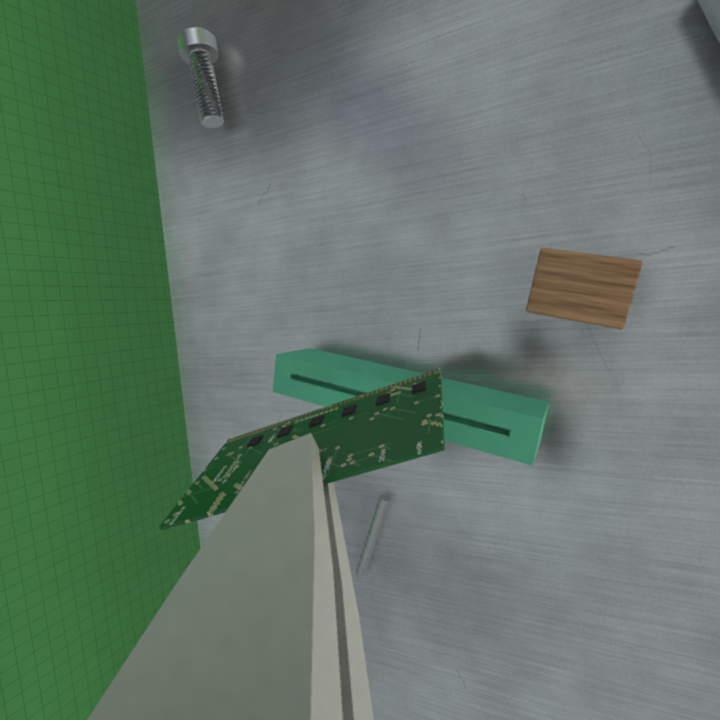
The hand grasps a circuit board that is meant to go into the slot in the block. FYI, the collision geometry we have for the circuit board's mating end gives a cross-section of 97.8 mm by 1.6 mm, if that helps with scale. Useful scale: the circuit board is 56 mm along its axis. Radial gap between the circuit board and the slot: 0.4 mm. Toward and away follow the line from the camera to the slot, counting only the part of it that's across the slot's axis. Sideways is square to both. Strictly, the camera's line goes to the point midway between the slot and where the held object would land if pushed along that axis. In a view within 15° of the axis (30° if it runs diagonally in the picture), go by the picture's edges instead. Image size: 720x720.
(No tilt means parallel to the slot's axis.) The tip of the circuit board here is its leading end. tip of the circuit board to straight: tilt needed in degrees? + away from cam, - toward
-9°

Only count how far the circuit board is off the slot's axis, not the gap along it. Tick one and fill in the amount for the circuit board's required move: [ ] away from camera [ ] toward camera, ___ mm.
Toward camera, 20.0 mm

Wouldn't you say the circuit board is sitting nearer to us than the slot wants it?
No

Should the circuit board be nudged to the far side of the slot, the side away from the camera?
No

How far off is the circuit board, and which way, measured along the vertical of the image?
8.5 mm toward the top

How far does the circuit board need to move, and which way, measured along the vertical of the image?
8.5 mm toward the bottom

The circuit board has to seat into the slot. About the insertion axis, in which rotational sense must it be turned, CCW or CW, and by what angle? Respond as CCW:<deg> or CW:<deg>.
CW:28

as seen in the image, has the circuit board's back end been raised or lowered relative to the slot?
it's been lowered.

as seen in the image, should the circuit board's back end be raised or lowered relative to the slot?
it should be raised.
